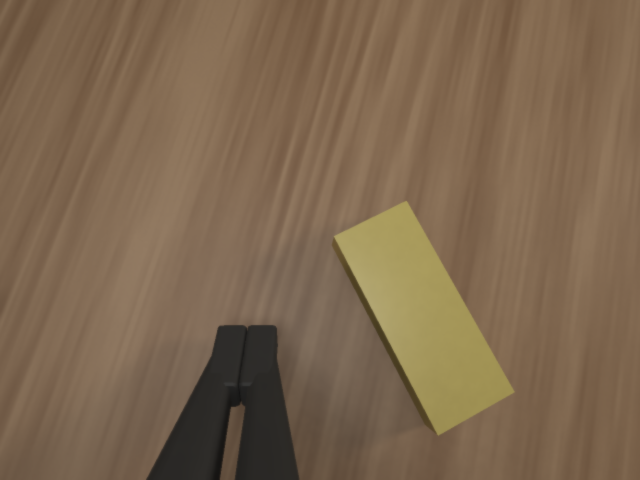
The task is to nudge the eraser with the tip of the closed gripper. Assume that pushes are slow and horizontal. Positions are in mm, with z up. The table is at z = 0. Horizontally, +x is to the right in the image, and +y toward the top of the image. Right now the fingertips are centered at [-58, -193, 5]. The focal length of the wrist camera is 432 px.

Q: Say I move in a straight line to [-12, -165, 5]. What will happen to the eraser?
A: It slides, and turns clockwise by about 50° (seen from above).
